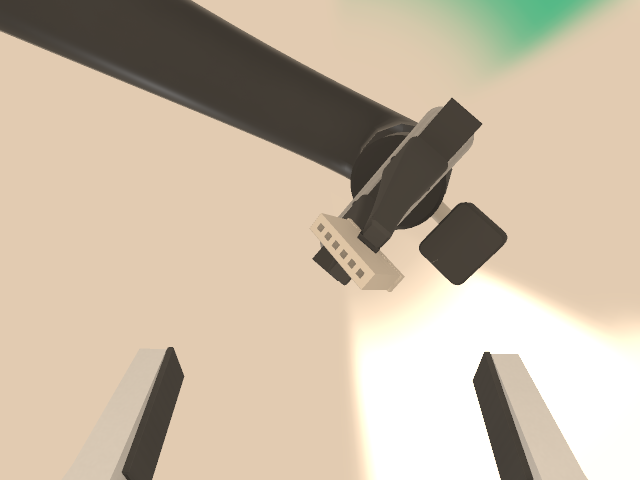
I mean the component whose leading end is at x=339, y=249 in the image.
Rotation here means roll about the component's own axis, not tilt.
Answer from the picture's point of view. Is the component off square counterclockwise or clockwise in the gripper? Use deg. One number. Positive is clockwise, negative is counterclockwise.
-3
